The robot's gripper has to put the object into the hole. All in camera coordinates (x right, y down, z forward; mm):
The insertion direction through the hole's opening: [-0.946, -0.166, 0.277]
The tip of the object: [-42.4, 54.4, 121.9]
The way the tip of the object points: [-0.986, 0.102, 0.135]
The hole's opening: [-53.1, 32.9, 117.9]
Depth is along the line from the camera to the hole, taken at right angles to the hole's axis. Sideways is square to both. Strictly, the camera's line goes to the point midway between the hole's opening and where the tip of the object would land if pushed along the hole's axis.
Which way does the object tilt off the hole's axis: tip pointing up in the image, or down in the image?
Down

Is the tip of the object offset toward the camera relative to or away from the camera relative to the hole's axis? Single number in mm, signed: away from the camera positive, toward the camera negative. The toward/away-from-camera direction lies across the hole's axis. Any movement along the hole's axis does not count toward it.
15.5

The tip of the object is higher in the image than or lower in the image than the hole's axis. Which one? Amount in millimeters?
Lower, 13.9 mm

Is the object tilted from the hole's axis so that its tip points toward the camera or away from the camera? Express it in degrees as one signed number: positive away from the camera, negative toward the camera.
0
